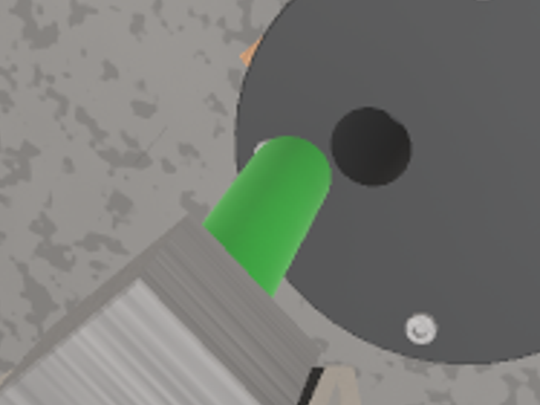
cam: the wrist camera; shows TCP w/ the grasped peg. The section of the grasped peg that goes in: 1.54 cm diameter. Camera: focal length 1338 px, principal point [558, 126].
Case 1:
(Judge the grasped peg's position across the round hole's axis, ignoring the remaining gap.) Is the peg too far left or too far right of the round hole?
left
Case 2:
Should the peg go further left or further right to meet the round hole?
right
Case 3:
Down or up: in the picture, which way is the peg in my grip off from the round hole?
down
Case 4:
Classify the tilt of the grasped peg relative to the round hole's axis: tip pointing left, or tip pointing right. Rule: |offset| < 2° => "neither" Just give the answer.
left
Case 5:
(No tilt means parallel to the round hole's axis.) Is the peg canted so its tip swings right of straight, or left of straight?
Left
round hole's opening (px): [371, 147]
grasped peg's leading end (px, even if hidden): [291, 174]
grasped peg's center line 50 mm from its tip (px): [228, 273]
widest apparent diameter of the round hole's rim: 83 px
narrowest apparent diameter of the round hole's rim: 76 px
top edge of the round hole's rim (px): [369, 107]
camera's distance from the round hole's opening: 26.5 cm
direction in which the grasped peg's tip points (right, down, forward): [0.00, -0.27, 0.96]
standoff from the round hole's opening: 11.6 mm
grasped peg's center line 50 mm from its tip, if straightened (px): [195, 273]
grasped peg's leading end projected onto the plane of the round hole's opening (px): [308, 156]
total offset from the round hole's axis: 12.9 mm
